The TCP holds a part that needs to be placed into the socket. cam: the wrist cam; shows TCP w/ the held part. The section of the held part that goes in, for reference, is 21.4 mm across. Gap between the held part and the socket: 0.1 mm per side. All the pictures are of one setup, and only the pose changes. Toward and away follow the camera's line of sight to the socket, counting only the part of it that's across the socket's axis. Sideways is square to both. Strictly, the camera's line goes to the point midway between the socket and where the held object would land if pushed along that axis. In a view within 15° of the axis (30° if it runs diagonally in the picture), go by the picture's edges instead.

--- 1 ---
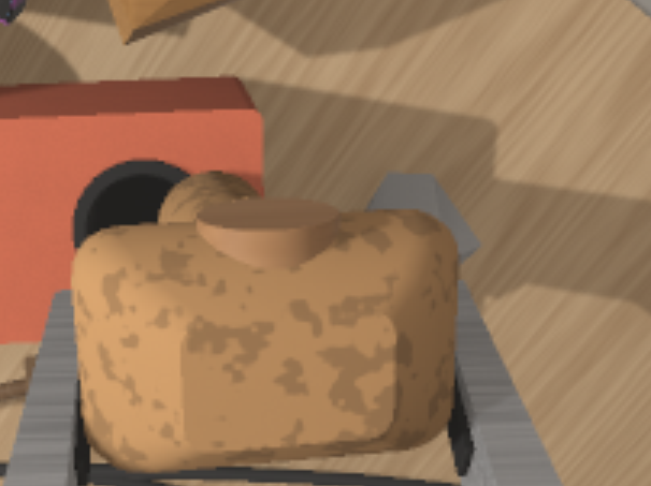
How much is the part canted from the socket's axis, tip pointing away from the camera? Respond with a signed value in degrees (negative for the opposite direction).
+3
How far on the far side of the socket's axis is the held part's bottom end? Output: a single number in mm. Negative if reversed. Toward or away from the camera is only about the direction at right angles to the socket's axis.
-0.2
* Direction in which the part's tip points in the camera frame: [-0.12, -0.33, 0.93]

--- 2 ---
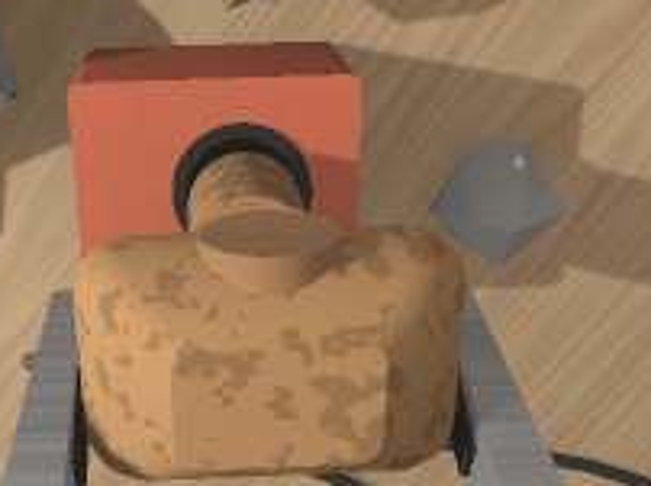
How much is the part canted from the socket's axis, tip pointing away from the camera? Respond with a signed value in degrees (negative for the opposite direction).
0
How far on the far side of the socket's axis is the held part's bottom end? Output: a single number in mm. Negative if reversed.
0.0
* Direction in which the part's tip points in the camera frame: [-0.03, -0.42, 0.91]

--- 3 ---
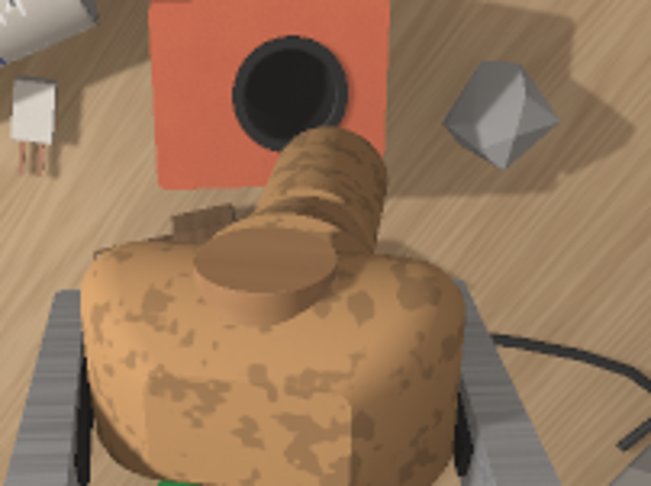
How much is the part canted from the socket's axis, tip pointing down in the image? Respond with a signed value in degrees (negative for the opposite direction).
-7
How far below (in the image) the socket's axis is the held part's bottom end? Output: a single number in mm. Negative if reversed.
+3.1
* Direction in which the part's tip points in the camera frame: [0.22, -0.52, 0.83]

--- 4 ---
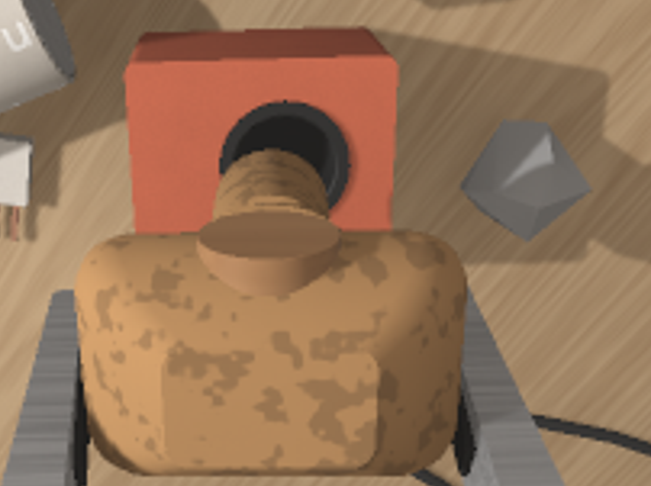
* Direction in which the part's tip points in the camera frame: [0.05, -0.43, 0.90]

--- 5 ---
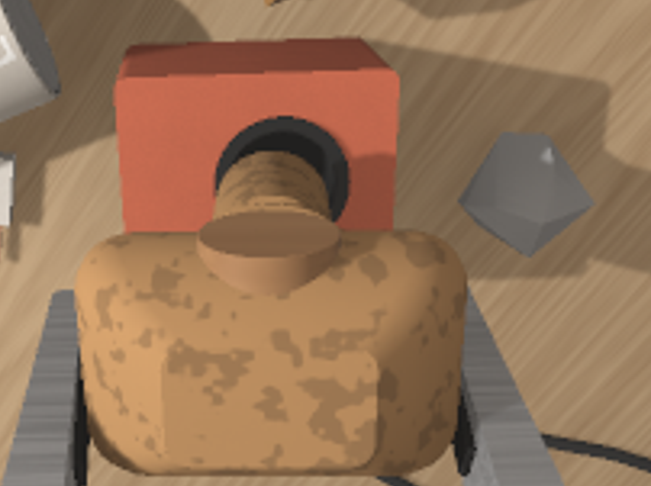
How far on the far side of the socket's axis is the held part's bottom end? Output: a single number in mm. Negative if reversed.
-1.4
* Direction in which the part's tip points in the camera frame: [0.05, -0.42, 0.91]

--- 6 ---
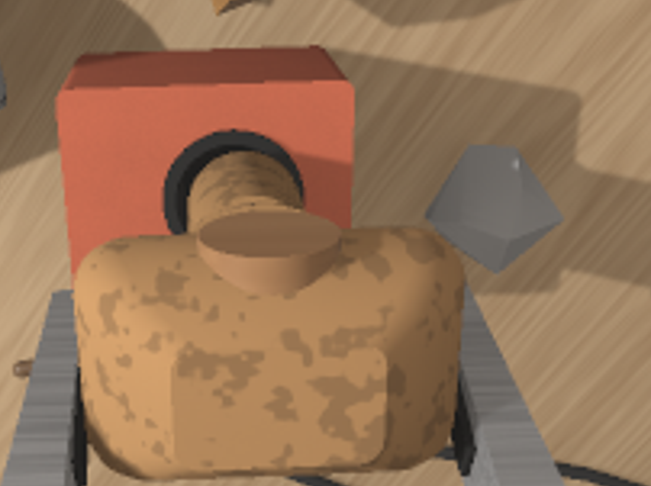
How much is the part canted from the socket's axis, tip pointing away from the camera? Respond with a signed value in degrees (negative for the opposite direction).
0
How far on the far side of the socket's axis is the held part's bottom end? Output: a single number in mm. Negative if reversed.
-0.3
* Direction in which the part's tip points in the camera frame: [-0.03, -0.42, 0.91]

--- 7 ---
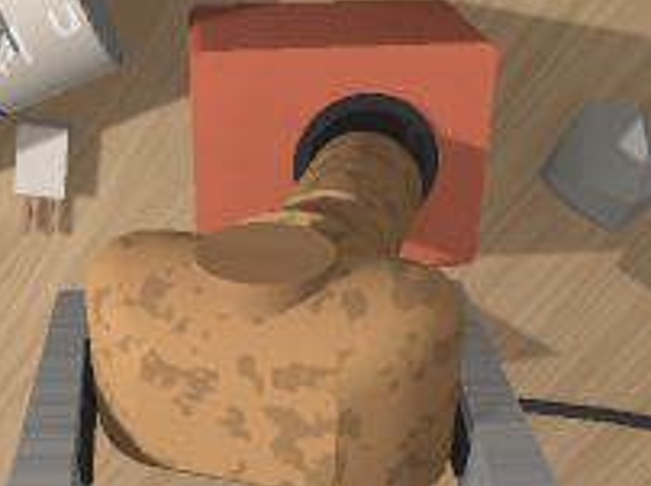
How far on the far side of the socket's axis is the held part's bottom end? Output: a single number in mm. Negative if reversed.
+1.4
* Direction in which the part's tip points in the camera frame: [0.32, -0.49, 0.81]

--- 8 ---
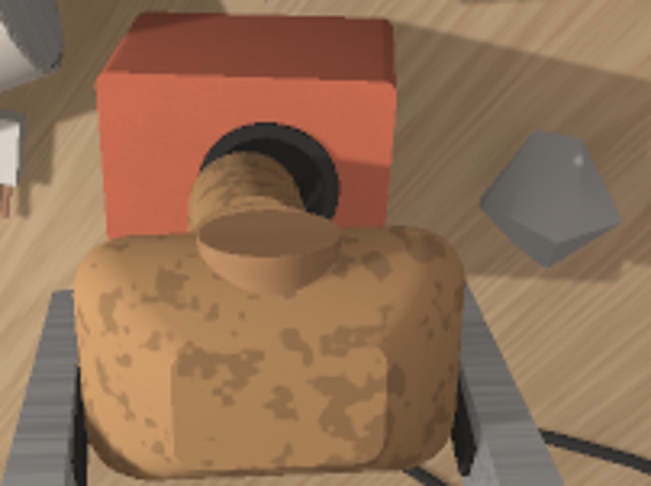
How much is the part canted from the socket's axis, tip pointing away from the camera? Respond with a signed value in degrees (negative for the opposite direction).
+10
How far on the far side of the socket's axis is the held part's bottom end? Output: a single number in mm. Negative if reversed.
+1.3
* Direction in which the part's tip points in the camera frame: [-0.03, -0.42, 0.91]
